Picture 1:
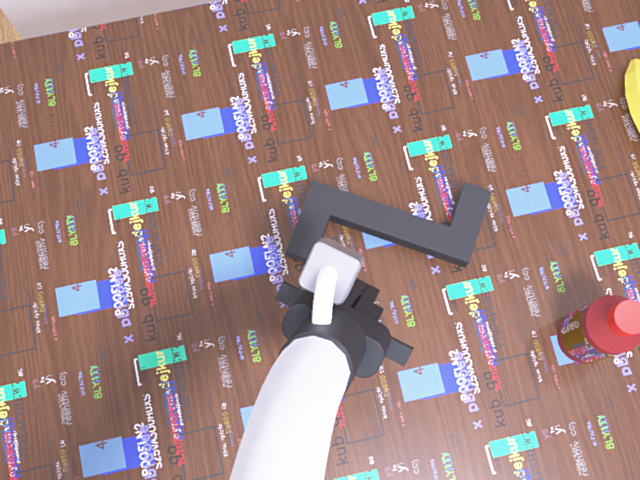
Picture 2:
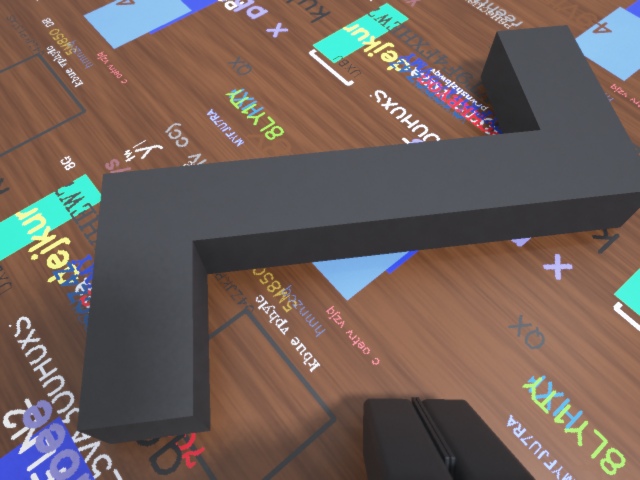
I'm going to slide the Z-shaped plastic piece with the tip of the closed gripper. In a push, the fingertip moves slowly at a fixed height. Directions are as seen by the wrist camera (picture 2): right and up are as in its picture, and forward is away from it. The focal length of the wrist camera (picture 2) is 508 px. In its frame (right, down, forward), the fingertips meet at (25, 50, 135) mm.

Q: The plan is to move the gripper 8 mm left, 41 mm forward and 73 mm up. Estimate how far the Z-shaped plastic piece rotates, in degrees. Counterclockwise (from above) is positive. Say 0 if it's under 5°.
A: 0

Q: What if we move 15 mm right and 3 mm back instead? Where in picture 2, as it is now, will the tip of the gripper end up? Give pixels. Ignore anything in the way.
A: (475, 431)

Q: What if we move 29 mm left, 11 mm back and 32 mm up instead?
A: (303, 313)

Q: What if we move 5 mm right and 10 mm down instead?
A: (432, 465)

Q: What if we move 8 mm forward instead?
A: (409, 417)

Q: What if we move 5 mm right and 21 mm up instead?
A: (432, 347)
